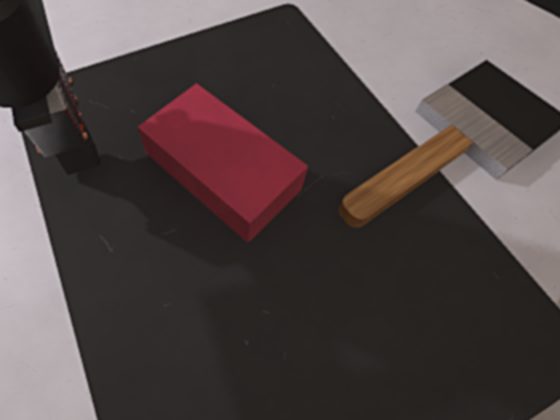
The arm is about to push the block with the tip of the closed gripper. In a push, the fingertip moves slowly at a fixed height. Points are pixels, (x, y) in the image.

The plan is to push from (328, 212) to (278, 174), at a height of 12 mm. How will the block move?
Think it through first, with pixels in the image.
In the image, it goes mostly left.
The center of mass is at (220, 158).
The push's line passes above the center of mass.
Pushing left, above the center of mass, turns it counterclockwise.
Answer: It slides, and turns counterclockwise by about 5° (seen from above).
